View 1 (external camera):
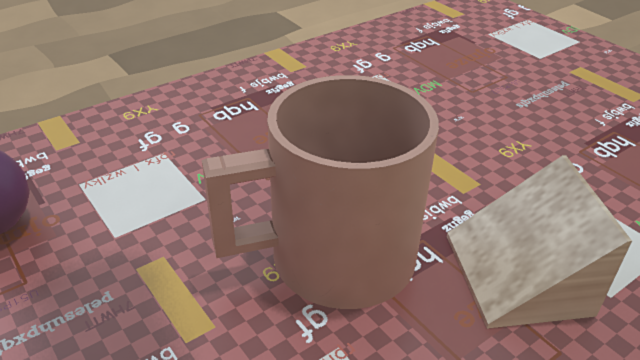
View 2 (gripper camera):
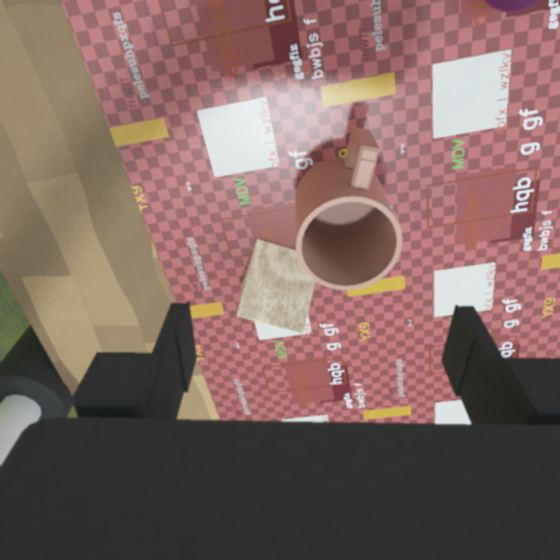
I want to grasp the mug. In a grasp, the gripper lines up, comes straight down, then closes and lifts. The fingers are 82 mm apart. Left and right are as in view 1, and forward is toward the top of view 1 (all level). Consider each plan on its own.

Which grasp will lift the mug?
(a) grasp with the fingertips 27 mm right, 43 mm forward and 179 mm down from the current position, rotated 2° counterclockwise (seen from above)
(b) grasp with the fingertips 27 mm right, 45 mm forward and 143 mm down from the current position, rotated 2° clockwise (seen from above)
(a)
